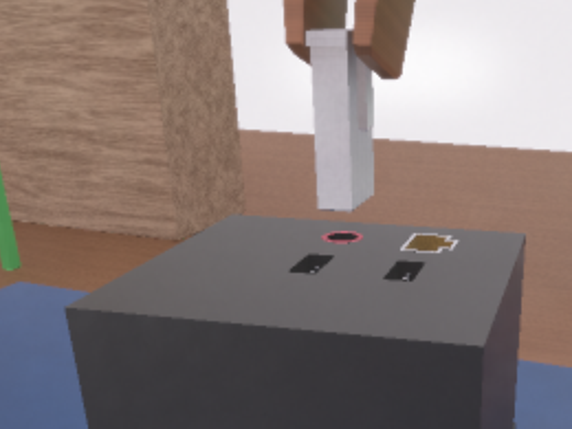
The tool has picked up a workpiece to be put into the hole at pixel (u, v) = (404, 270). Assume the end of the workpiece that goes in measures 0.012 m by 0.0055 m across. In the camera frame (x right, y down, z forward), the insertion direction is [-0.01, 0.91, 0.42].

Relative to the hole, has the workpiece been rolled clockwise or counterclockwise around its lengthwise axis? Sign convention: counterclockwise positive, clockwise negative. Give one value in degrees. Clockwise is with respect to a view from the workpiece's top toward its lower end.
-1
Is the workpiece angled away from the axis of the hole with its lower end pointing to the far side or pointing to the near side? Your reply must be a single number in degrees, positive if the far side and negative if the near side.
0
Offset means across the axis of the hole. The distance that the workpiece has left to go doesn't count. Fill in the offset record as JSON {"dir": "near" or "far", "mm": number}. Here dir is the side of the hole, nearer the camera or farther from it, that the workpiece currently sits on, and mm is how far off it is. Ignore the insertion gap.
{"dir": "near", "mm": 23.9}
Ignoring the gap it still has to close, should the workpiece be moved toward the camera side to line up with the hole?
No
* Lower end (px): (347, 202)
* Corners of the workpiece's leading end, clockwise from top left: (318, 210), (342, 193), (374, 195), (352, 212)
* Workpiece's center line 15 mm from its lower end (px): (343, 105)
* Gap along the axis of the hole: 19.3 mm
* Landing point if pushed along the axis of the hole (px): (351, 315)
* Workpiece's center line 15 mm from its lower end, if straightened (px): (343, 105)
